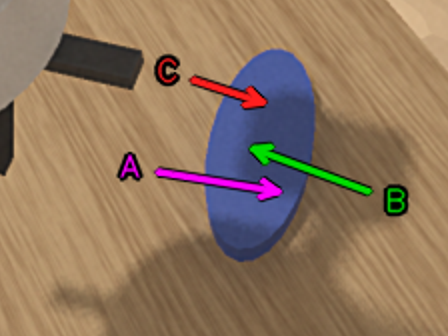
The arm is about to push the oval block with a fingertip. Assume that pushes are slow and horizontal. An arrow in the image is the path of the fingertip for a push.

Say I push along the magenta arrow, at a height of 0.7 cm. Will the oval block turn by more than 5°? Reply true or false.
true
